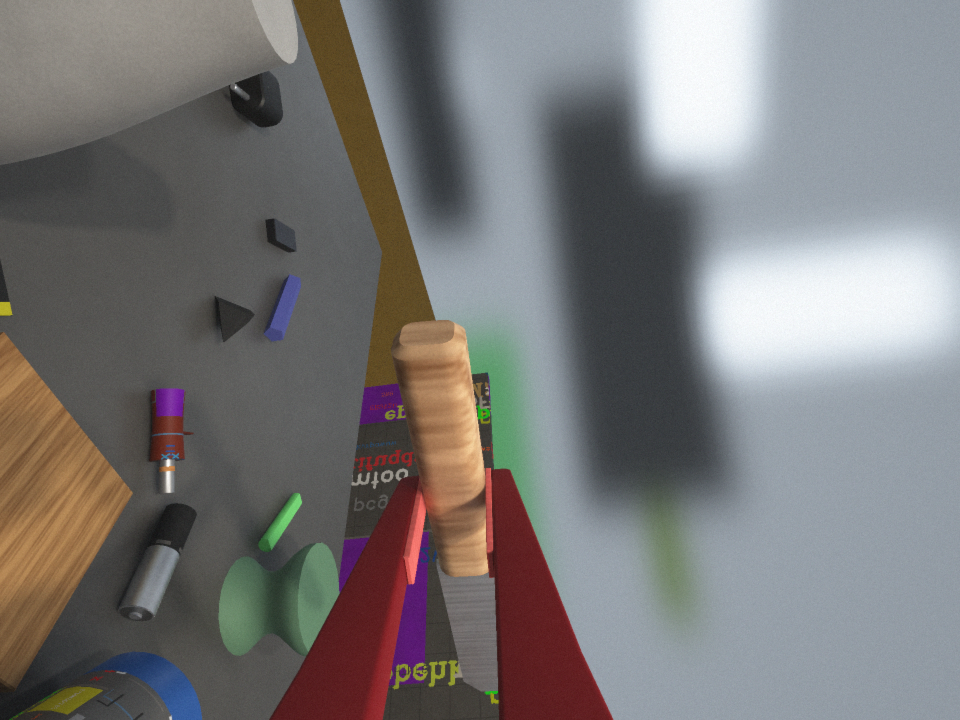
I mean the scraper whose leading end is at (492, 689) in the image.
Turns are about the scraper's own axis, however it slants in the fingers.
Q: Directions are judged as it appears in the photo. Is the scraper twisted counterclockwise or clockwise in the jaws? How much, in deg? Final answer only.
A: 2.0° clockwise
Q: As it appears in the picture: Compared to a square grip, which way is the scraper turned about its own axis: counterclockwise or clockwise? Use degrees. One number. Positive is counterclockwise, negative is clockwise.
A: -2.0
